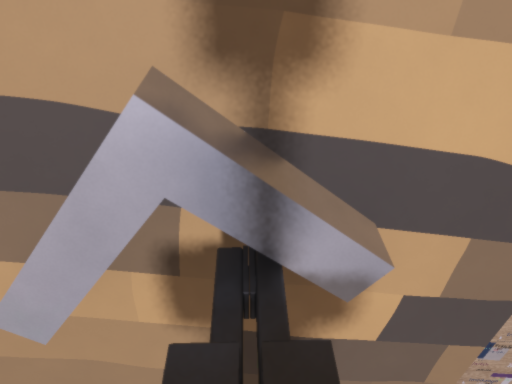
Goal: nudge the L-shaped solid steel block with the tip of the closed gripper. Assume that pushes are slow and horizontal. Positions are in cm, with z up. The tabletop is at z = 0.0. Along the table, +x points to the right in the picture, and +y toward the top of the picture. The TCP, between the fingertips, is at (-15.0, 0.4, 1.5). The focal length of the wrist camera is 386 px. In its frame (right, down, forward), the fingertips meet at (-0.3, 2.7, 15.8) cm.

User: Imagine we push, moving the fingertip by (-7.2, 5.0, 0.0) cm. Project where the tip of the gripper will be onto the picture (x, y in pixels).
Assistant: (29, 153)

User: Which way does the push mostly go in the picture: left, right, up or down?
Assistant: left

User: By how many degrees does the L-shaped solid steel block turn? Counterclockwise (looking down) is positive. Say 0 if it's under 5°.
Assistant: 0

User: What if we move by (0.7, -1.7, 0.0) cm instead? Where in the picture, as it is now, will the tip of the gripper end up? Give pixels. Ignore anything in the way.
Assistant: (265, 286)

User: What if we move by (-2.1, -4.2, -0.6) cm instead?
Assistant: (206, 312)

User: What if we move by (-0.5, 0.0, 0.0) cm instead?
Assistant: (236, 258)

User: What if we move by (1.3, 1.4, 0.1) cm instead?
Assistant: (281, 231)
